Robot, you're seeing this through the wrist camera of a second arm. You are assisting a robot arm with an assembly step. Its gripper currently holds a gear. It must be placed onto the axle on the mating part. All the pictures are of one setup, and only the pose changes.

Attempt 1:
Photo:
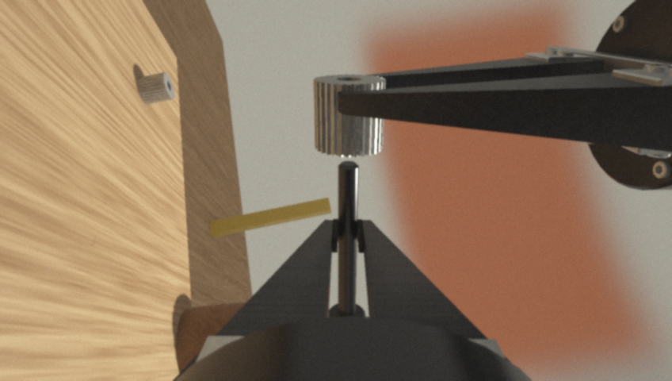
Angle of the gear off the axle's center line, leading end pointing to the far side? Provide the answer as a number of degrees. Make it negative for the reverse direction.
0

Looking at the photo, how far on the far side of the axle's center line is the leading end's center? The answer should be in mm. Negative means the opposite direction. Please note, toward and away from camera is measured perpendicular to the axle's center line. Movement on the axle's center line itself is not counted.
0.0
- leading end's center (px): (348, 146)

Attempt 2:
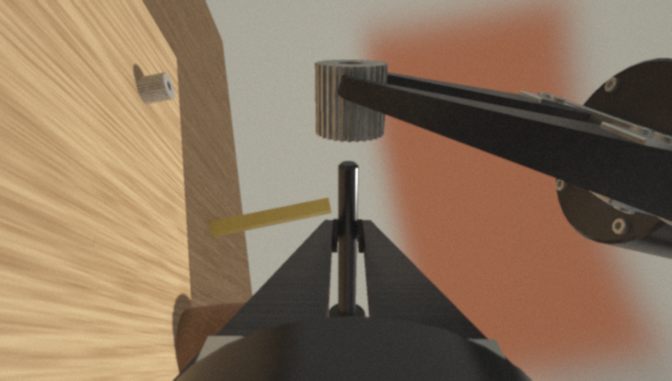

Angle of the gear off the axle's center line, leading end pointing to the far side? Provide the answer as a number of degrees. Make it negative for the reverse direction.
0

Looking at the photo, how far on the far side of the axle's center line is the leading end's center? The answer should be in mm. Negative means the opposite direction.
-0.2
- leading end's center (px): (349, 132)

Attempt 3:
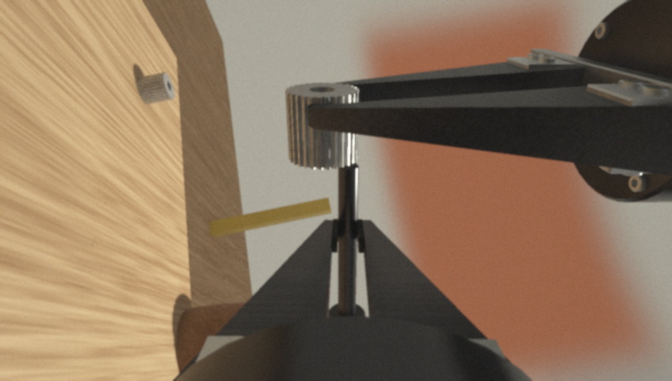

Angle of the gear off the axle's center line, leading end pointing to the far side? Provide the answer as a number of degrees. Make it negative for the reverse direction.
2

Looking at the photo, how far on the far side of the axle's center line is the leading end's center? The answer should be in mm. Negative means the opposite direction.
-3.0
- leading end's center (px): (323, 156)

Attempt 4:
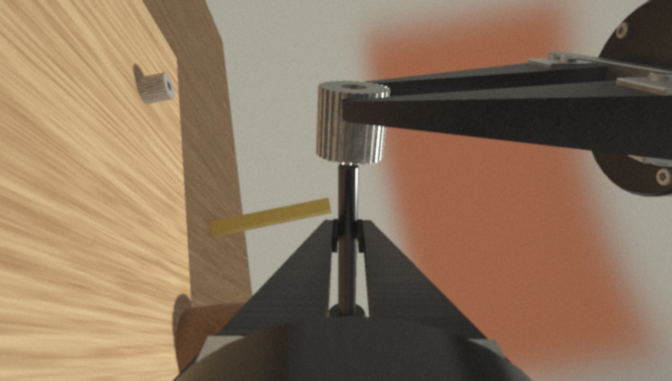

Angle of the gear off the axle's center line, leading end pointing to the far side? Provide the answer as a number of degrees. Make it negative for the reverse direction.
1

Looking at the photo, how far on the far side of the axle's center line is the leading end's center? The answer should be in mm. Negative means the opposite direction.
-0.4
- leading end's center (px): (349, 153)

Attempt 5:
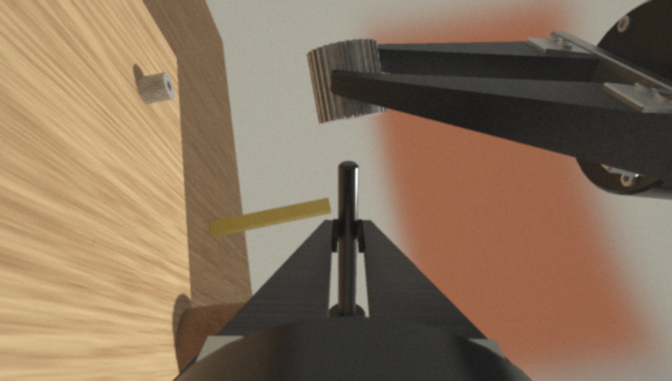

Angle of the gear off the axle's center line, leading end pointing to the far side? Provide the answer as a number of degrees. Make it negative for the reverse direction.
-15
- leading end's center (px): (352, 118)

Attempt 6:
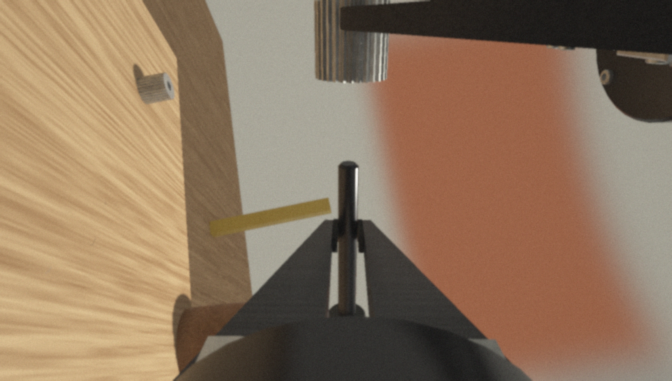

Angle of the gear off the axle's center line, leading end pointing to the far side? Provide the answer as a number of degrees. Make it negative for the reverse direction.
0

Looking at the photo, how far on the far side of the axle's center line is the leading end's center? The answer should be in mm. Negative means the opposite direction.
1.2
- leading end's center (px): (351, 77)

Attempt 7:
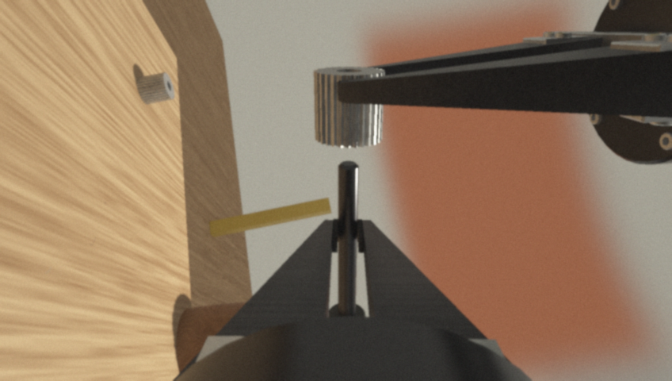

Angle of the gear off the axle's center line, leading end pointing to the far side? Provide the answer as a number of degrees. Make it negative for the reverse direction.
0

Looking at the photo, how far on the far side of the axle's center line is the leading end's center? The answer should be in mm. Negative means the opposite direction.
2.5
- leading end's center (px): (348, 138)

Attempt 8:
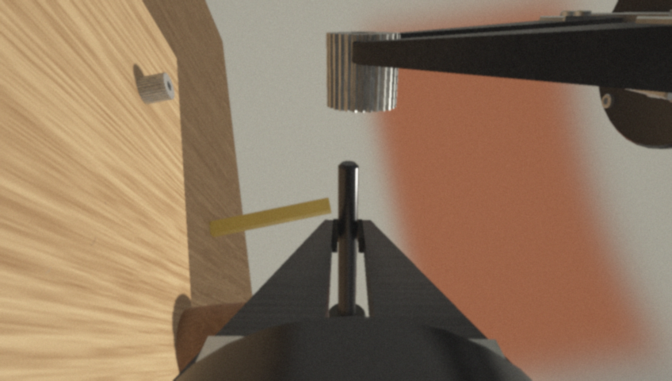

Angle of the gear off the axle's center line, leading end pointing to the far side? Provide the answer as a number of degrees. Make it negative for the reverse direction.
0

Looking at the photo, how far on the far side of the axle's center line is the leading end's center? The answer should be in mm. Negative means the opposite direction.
2.2
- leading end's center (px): (361, 105)
